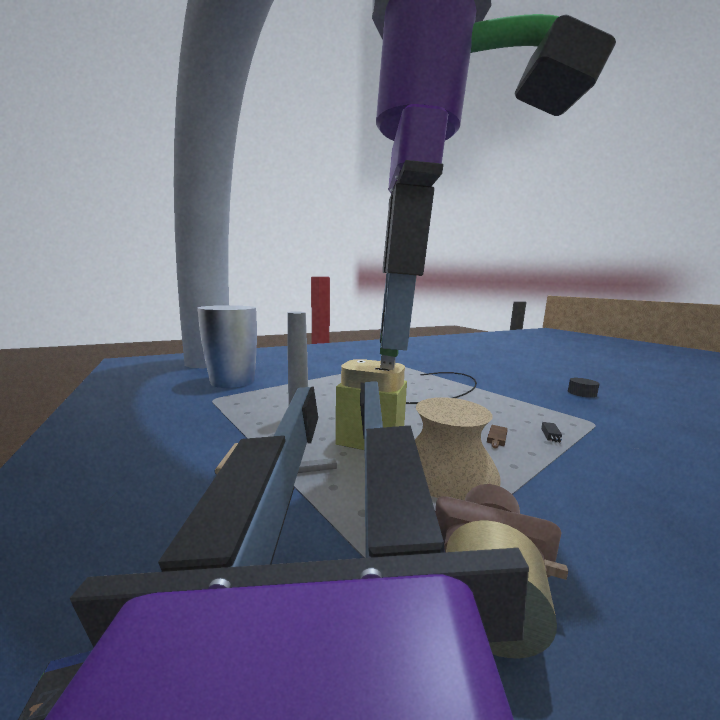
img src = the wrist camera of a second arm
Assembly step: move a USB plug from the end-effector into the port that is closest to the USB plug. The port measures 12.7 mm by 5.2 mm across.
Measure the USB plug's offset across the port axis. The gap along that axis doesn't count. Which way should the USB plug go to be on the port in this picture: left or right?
left
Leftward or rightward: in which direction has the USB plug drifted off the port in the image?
Rightward
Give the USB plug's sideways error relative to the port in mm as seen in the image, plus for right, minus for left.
+4 mm
